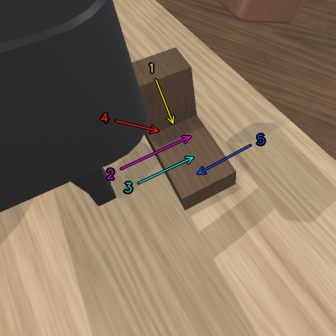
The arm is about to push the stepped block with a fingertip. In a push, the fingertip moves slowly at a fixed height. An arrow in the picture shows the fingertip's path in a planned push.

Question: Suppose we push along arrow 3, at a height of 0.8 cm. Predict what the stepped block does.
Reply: It slides, and turns counterclockwise by about 35° (seen from above).
